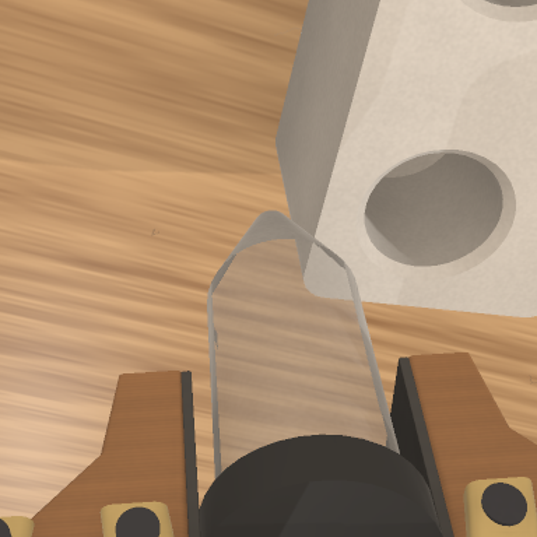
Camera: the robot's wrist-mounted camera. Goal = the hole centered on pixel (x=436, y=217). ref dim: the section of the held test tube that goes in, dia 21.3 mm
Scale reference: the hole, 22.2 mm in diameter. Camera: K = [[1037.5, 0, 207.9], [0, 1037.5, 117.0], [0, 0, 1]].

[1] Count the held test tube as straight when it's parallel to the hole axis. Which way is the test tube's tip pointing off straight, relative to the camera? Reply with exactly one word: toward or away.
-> away
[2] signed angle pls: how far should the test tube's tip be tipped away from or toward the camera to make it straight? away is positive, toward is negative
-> -3°
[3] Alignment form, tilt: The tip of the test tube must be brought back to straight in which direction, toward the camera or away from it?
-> The tip must be brought back 3° toward the camera.
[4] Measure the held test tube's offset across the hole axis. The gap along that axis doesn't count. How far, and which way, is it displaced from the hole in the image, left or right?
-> 25.0 mm left
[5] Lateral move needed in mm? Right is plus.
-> 25.0 mm
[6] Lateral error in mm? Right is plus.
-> -25.0 mm
